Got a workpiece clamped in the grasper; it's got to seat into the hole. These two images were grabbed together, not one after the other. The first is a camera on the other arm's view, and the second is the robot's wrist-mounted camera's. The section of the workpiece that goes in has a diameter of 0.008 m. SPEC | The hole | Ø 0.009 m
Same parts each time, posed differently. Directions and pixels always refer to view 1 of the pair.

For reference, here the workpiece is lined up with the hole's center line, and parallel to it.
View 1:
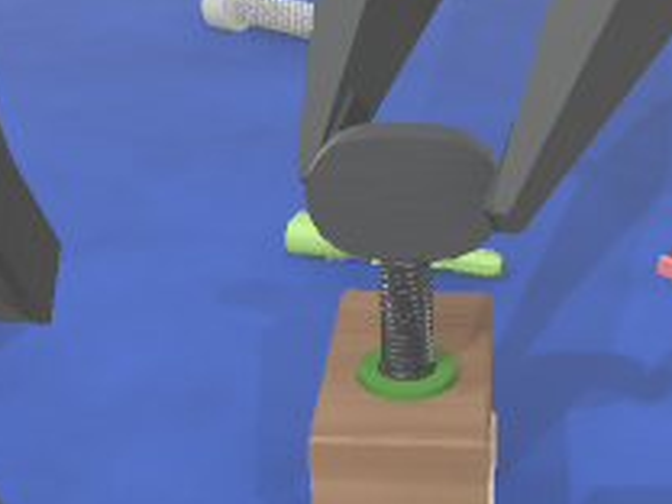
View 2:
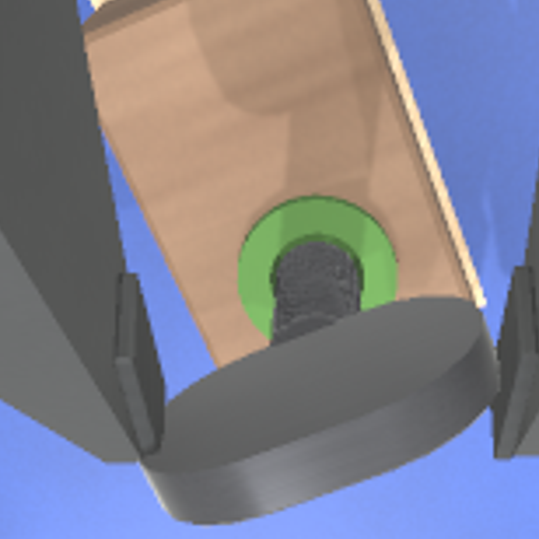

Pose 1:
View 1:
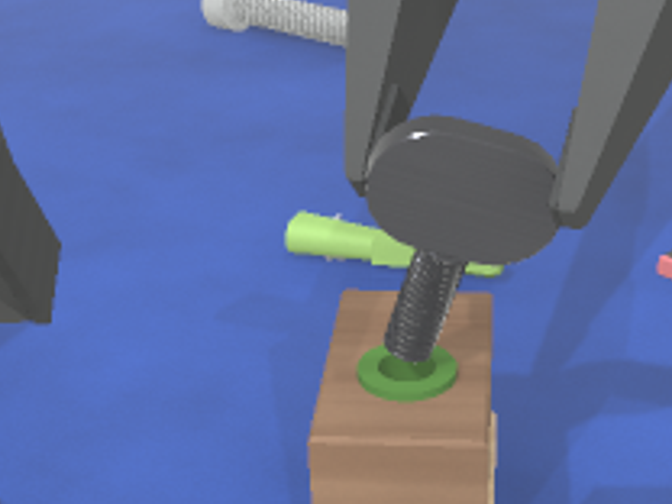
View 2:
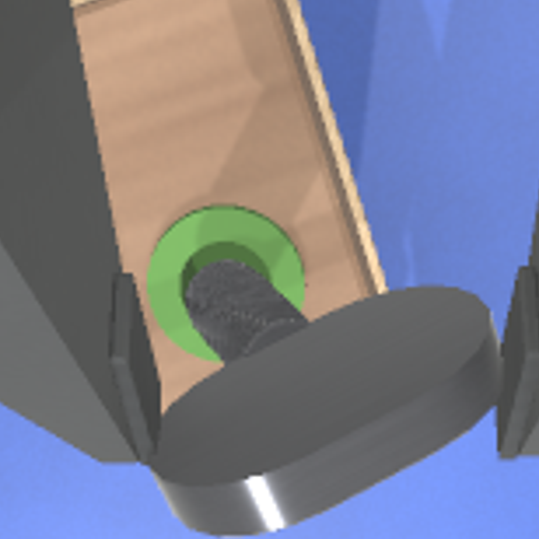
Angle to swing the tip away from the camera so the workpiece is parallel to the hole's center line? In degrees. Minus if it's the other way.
-9
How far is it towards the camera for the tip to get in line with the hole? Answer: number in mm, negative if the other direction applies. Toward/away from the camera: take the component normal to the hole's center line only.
-0.2
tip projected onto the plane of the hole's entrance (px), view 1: (407, 366)
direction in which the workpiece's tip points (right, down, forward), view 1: [-0.32, 0.72, 0.61]
